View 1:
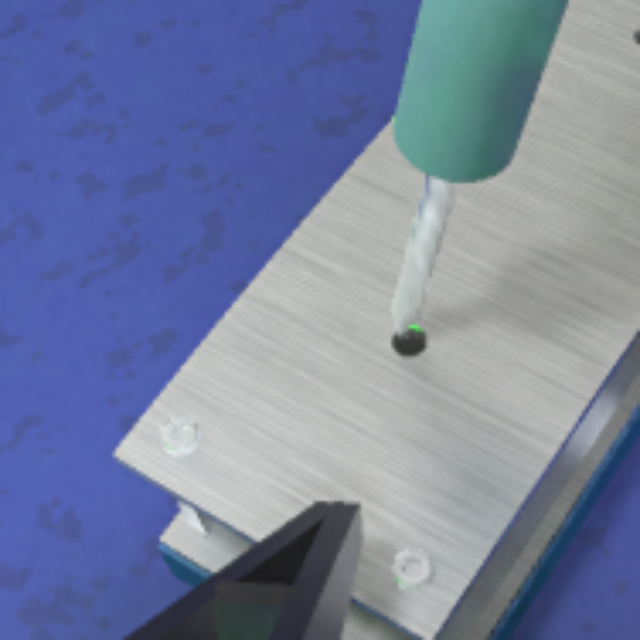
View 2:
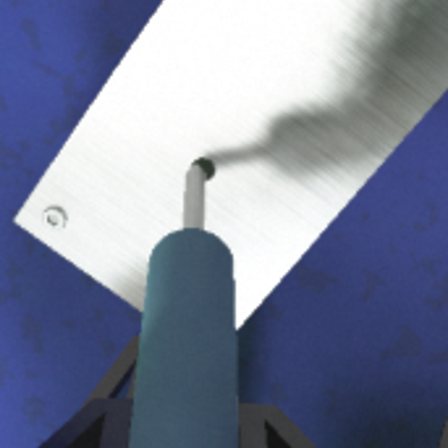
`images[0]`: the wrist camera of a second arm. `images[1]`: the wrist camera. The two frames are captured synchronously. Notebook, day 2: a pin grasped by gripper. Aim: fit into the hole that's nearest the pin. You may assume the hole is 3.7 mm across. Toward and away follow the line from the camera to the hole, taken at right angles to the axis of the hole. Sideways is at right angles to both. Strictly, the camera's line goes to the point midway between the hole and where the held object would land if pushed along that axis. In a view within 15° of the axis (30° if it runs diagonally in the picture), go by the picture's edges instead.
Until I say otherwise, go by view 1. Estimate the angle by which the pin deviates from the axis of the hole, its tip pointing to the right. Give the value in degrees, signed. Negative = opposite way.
-12
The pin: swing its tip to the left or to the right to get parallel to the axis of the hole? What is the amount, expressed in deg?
Right, 12°
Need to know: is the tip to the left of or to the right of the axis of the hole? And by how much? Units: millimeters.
Left, 1.0 mm
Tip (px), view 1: (399, 334)
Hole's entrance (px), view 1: (409, 341)
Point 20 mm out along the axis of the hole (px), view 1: (398, 233)
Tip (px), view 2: (196, 164)
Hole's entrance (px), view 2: (202, 169)
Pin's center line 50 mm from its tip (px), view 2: (189, 327)
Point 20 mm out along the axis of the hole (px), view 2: (172, 222)
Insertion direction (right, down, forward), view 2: [0.23, -0.54, 0.81]
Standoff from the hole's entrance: 0.2 mm
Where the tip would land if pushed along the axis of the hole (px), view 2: (196, 164)
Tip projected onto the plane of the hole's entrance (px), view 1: (399, 335)
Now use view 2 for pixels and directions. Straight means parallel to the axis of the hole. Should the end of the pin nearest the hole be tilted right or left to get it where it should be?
right
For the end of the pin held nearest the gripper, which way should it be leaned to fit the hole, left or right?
left
